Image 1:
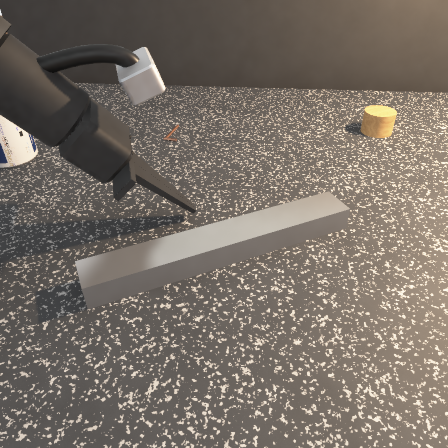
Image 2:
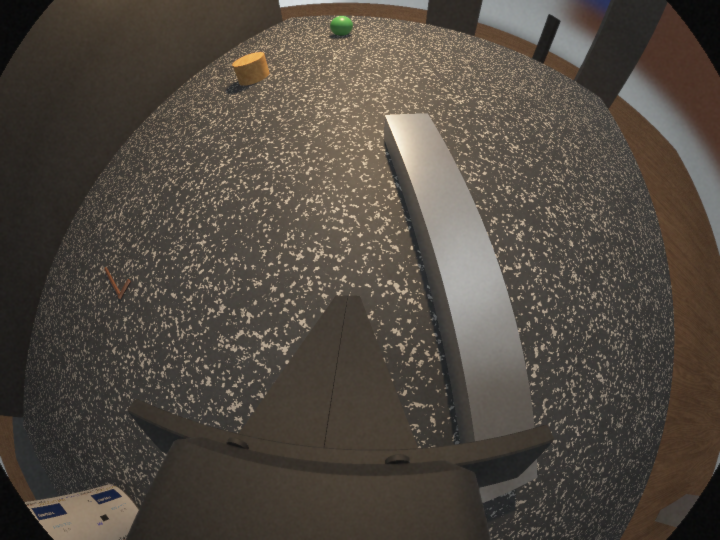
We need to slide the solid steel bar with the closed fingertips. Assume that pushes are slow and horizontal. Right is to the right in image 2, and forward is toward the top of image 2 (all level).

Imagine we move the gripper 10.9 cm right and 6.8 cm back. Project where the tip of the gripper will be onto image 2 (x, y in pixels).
(533, 402)

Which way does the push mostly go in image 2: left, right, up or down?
right

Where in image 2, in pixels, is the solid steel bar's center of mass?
(462, 271)

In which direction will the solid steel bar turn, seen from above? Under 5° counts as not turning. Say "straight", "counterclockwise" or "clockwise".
counterclockwise

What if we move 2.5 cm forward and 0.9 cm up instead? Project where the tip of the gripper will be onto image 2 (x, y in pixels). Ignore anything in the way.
(347, 250)

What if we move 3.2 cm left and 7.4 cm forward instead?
(303, 191)

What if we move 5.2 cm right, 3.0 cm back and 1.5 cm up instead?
(453, 348)
